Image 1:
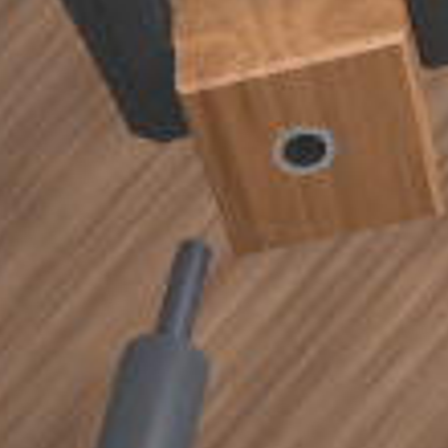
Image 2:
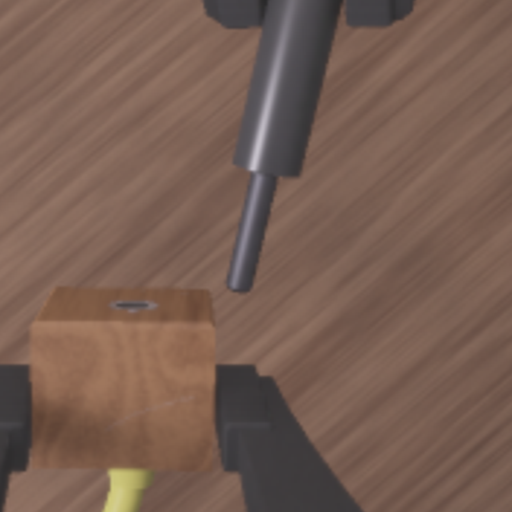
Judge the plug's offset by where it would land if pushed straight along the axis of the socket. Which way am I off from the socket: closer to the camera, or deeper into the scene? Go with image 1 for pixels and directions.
Deeper into the scene.

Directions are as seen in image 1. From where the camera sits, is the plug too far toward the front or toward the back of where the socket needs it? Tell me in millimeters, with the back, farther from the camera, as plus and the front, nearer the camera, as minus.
+13.0 mm

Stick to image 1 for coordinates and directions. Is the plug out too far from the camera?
Yes

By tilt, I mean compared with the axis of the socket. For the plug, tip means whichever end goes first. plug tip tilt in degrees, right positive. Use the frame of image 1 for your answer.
11

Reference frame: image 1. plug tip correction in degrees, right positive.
-11

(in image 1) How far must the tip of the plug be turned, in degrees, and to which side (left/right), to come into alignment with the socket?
11 degrees, left

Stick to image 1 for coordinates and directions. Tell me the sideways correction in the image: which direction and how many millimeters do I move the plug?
Right, 12.6 mm
